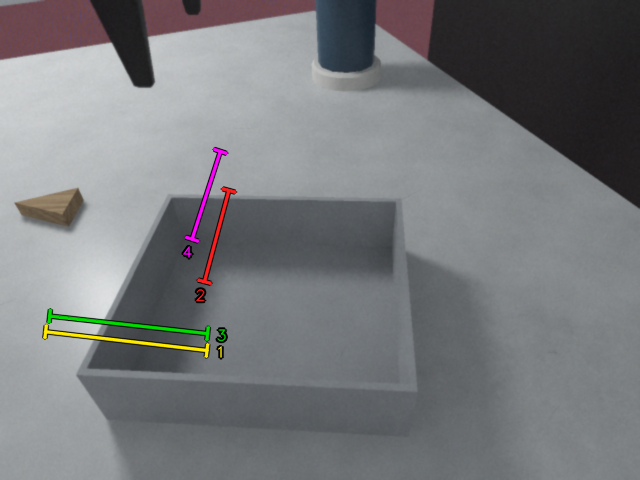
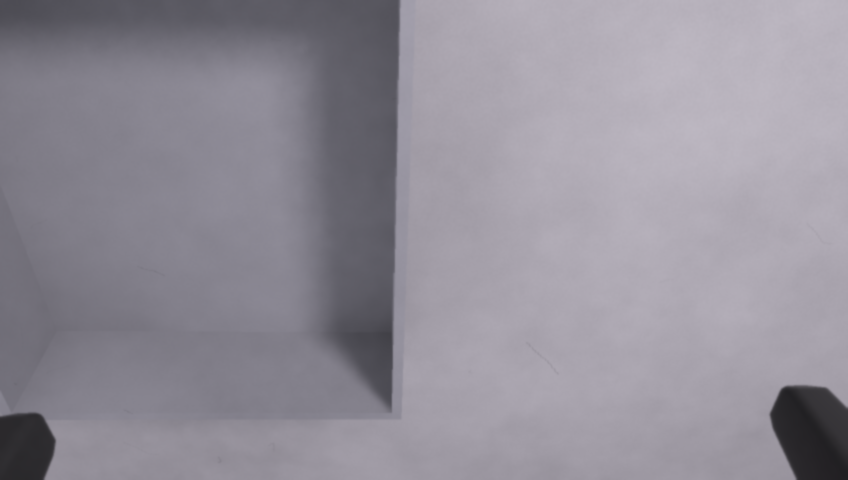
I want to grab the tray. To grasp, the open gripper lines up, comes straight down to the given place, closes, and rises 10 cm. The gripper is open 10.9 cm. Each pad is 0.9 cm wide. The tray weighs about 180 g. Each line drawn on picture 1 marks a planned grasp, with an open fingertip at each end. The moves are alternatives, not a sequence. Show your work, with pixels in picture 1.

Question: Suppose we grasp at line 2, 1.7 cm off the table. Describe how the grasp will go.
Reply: Open fingertips: [204, 281] and [228, 190]
Way in: clear.
The fingers overlap it by 3.2 cm from their tips.
Width at the pads: 0.3 cm
Once gripped, the pads press on it head-on.
Weight: about 180 g
Center of mass: [271, 305], 9.4 cm horizontally from the middle of where it's gripped
The pads can hold that.
Answer: It's held firmly, and lifts cleanly.

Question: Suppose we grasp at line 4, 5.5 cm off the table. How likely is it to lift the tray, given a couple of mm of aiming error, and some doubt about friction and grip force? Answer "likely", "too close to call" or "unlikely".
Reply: Open fingertips: [192, 239] and [220, 151]
Way in: clear.
Between the pads: nothing. They close 0.6 cm short of it.
Answer: unlikely
